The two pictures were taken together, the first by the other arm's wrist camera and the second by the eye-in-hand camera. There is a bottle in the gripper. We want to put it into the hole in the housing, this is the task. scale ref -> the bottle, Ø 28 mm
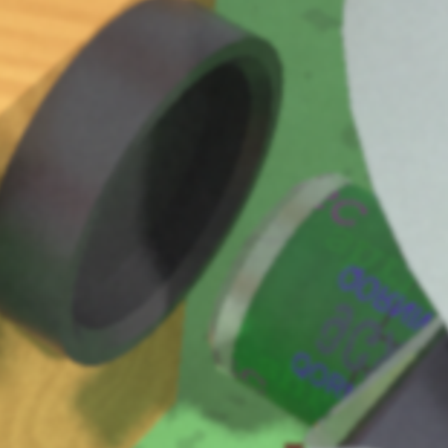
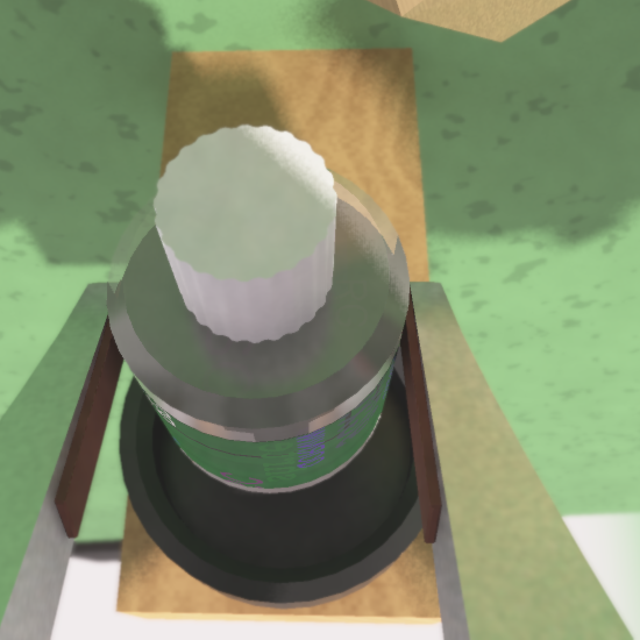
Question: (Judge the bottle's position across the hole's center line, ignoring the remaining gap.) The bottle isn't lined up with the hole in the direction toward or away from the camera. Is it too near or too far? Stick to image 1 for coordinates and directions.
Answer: Too far
